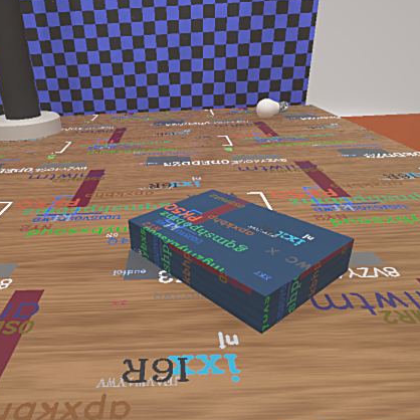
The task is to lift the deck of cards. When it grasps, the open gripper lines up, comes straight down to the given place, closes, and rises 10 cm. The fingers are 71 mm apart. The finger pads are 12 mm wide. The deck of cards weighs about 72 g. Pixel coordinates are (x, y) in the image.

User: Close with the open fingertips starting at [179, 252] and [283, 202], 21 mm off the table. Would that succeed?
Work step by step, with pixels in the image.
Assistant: Way in: clear.
Between the pads: nothing. They close 4 mm short of it.
Answer: No
